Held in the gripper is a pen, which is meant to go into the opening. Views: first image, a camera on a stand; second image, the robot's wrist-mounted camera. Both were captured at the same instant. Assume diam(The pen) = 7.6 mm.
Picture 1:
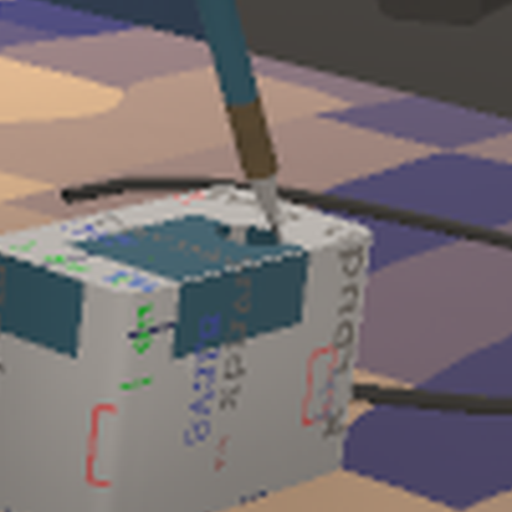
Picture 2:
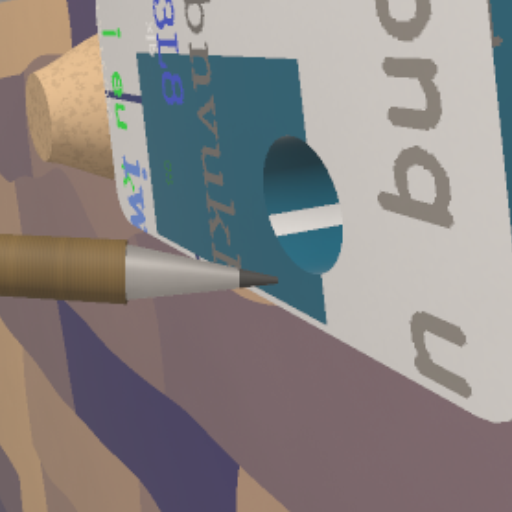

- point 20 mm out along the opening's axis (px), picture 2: x=132, y=233
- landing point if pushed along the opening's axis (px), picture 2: x=295, y=277
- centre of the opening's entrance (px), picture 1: x=250, y=234
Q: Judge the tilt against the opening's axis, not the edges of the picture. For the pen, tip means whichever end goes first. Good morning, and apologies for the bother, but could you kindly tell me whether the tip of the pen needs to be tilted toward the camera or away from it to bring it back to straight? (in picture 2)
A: Away
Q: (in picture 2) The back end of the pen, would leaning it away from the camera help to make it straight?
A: No
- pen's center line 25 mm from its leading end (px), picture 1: x=252, y=139
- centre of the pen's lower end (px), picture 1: x=278, y=237
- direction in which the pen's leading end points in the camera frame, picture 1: [0.29, 0.86, 0.42]
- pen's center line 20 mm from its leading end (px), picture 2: x=102, y=270
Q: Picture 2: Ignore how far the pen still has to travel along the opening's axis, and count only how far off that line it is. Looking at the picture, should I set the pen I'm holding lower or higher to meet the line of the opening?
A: higher
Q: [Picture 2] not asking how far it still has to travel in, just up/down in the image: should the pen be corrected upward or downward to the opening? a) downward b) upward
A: b
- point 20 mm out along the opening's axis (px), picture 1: x=261, y=145
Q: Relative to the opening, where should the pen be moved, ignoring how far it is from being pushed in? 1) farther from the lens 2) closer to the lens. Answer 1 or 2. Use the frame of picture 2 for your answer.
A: 2
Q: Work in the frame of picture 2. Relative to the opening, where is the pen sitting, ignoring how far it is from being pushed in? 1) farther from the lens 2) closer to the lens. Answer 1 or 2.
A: 1
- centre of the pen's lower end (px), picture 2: x=277, y=280
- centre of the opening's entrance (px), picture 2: x=299, y=204
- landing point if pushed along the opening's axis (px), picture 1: x=277, y=247
